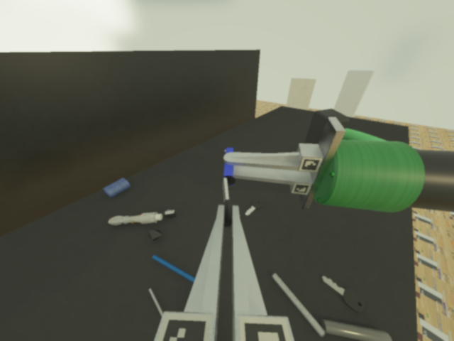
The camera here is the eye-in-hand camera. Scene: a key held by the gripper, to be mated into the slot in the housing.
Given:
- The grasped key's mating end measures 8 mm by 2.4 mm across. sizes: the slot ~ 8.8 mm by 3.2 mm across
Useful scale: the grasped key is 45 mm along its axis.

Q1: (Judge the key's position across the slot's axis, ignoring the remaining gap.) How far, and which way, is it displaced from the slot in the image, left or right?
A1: 4.5 mm left

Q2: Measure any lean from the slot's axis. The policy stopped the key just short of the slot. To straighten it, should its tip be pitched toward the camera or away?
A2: Its tip should be pitched away from the camera.

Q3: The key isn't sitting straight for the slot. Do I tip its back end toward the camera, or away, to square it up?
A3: Toward

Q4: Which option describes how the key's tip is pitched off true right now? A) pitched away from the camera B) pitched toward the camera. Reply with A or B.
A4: B

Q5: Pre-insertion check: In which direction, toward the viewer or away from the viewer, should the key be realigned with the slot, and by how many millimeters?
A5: Away from the viewer, 6.1 mm

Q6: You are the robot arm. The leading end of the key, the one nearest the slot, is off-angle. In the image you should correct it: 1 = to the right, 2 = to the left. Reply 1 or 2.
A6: 1
